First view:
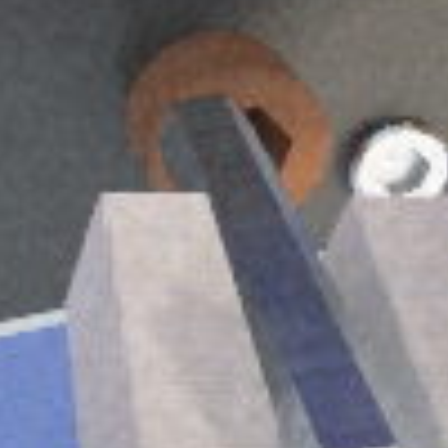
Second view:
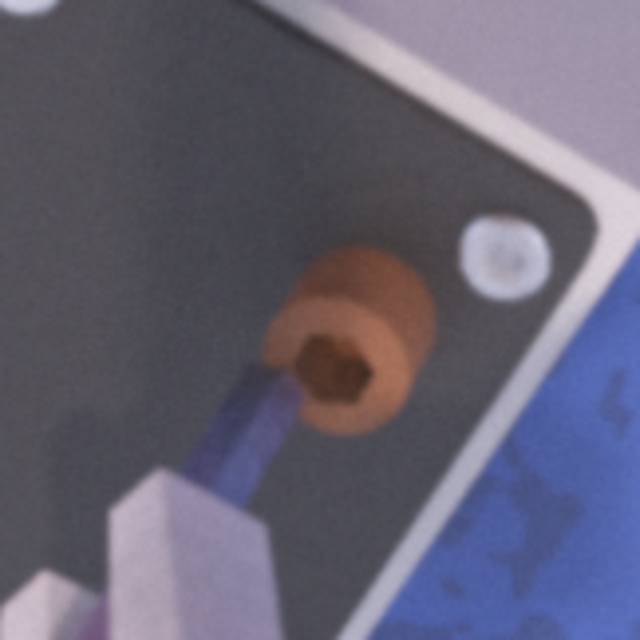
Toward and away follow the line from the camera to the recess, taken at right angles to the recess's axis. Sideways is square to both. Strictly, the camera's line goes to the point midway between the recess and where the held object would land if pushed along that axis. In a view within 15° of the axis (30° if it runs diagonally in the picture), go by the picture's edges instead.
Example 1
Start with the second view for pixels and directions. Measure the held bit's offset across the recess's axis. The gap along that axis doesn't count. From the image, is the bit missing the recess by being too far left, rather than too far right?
Yes

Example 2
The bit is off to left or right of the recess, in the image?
Left

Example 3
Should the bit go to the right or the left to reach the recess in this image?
The right

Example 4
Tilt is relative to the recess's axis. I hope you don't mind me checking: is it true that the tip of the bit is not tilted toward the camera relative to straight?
No

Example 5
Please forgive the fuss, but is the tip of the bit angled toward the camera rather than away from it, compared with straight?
Yes

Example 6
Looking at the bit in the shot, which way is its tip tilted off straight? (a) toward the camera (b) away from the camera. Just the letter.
a

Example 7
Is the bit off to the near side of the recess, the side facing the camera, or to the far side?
far

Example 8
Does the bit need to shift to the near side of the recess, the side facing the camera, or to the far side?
near

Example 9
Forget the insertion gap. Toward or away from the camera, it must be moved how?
Toward the camera
